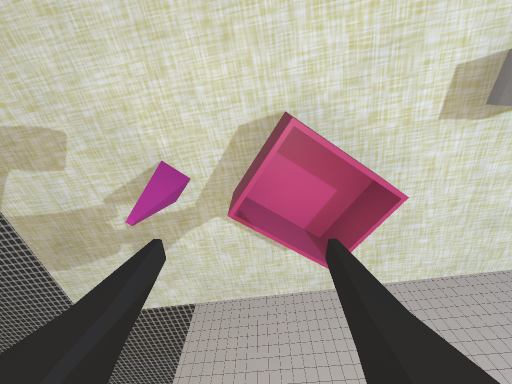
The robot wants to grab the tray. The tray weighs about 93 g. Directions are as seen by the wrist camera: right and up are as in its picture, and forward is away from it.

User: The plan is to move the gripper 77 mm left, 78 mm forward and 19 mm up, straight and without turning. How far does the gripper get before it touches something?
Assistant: About 40 mm

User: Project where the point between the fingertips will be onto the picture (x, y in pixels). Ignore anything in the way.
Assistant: (169, 207)

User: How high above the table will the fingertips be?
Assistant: 24 mm

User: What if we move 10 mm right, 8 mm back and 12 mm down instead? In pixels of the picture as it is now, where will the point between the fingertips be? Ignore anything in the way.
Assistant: (262, 273)

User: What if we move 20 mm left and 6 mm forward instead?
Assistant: (212, 245)

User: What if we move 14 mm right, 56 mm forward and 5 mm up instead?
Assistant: (263, 225)

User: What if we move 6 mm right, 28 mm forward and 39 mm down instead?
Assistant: (254, 291)

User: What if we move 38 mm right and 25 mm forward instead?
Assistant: (299, 238)

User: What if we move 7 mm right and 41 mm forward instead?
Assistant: (256, 234)

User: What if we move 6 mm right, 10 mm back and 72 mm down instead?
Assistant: (254, 382)
